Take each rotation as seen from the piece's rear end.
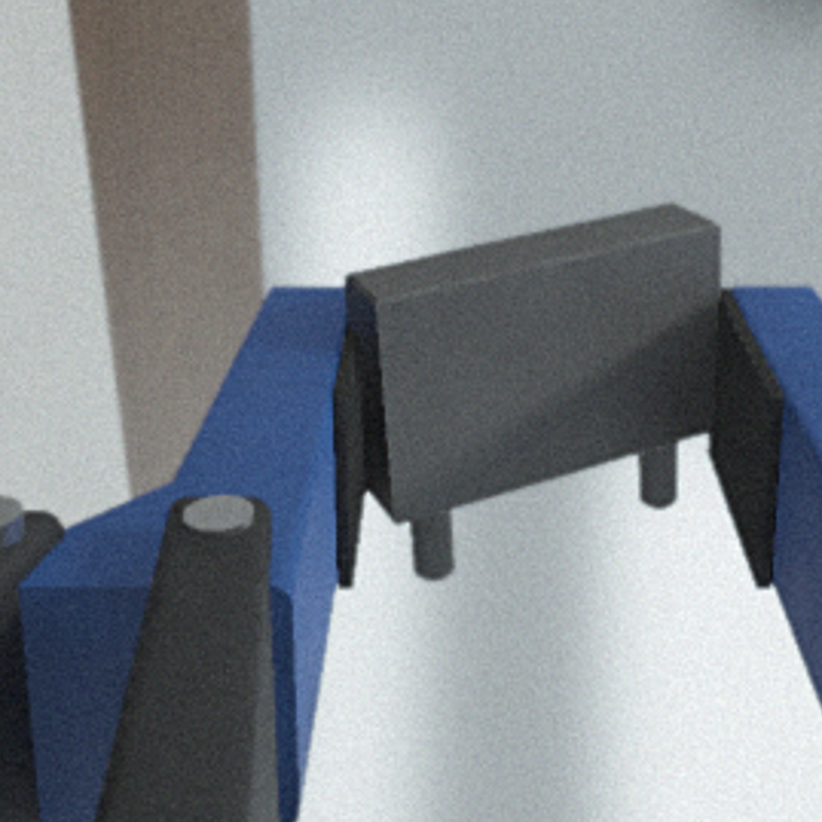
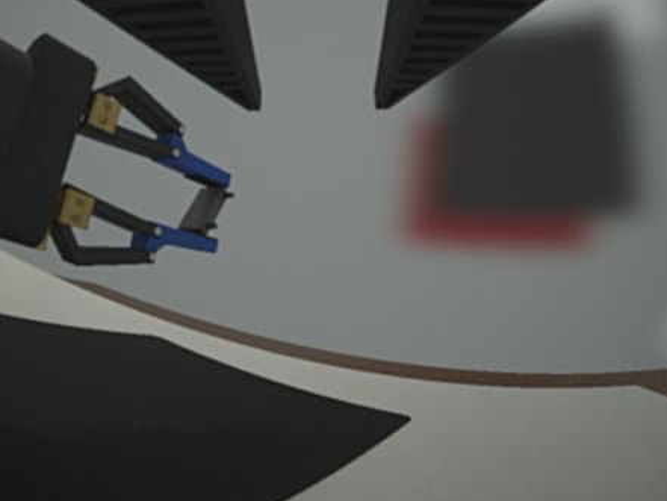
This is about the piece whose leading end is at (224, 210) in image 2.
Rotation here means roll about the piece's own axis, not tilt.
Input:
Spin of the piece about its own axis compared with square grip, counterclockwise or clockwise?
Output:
counterclockwise
